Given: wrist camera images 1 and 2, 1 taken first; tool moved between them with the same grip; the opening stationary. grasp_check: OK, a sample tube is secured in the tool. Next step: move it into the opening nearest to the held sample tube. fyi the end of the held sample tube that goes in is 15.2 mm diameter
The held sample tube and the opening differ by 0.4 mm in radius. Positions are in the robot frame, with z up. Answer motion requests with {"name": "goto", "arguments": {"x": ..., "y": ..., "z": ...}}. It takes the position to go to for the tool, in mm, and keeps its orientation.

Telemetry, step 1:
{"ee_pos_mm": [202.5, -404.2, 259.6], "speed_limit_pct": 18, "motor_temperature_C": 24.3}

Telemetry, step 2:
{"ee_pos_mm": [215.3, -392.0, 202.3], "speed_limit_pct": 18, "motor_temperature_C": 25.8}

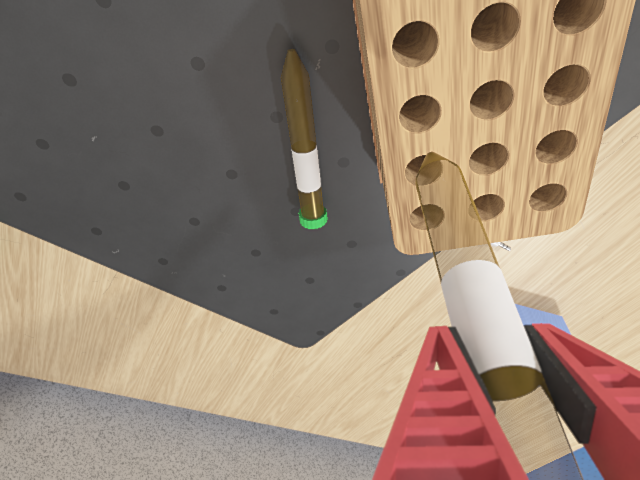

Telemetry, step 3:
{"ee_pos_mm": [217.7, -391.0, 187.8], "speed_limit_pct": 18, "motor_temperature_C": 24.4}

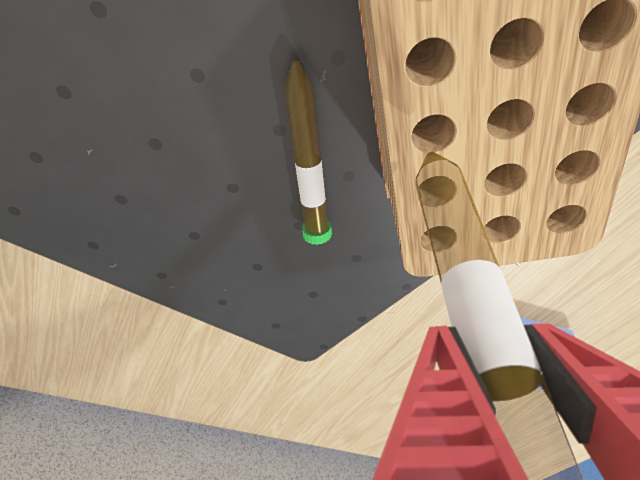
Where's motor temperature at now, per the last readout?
24.4 C
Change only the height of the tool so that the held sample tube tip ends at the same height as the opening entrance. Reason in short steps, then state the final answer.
Now at [217.7, -391.0, 187.8]
Move by [0.0, 0.0, -11.7]
x: 217.7 + 0.0 = 217.7
y: -391.0 + 0.0 = -391.0
z: 187.8 - 11.7 = 176.1
Answer: {"name": "goto", "arguments": {"x": 217.7, "y": -391.0, "z": 176.1}}
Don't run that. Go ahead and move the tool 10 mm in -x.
{"name": "goto", "arguments": {"x": 207.7, "y": -391.0, "z": 187.8}}
